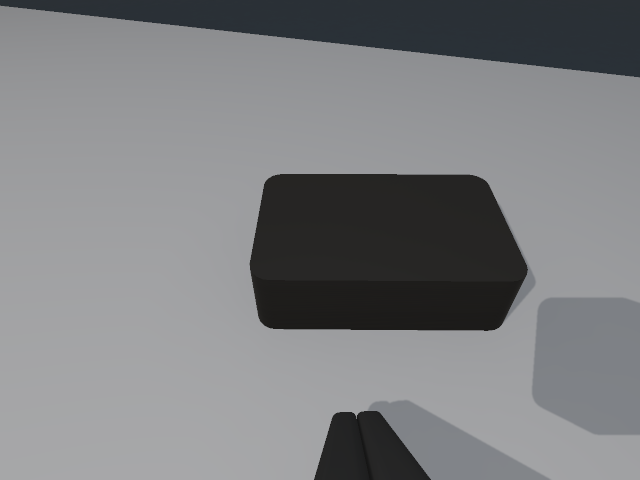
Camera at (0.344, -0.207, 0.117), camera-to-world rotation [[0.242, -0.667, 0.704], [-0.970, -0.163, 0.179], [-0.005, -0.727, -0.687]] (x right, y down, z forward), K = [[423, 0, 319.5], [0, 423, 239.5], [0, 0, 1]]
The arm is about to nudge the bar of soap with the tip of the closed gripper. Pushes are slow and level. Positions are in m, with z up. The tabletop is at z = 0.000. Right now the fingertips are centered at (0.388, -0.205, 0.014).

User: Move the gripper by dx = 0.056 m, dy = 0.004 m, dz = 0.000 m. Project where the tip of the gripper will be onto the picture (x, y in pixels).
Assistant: (373, 259)

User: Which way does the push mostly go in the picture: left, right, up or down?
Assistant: up

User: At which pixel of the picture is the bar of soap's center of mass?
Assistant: (378, 246)

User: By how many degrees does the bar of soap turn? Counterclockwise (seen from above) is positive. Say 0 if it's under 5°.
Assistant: 0
